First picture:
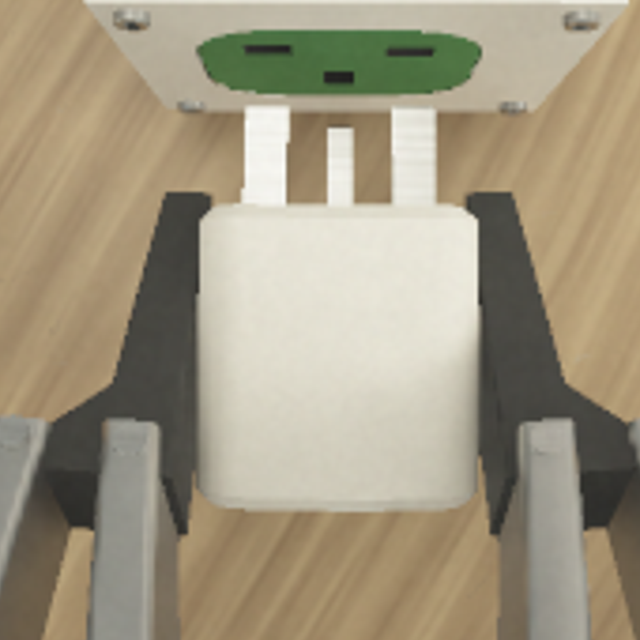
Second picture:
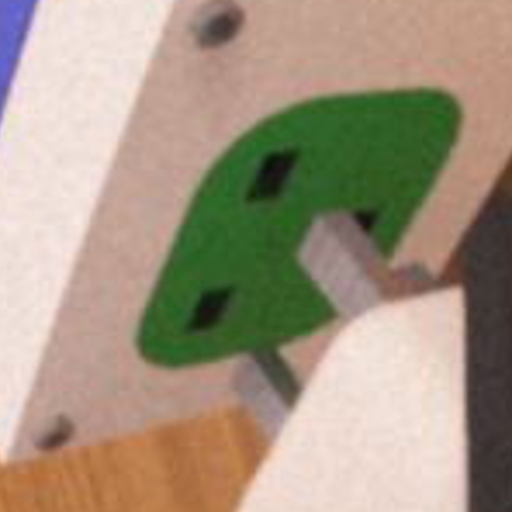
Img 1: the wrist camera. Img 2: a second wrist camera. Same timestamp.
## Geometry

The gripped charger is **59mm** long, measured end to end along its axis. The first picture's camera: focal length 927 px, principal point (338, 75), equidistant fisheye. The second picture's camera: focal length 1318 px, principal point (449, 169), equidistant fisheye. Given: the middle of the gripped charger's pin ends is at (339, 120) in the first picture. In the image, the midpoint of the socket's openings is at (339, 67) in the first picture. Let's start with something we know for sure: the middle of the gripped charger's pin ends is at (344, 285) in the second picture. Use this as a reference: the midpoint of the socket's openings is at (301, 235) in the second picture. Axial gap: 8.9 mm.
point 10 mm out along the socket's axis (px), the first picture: (339, 126)
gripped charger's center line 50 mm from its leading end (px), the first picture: (337, 432)
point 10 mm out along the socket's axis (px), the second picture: (346, 293)
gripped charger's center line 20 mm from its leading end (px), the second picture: (442, 412)
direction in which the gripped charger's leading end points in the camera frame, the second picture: [-0.58, -0.67, 0.47]
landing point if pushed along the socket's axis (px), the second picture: (305, 233)
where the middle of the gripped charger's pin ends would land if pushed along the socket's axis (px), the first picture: (339, 68)
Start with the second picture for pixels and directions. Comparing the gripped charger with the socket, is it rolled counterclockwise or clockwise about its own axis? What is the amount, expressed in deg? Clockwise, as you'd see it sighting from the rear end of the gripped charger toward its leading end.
0°
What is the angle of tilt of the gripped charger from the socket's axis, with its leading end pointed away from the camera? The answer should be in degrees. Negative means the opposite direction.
0
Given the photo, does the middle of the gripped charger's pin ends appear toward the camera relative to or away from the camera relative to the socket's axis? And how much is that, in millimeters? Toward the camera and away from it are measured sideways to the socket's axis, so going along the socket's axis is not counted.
away, 0.3 mm
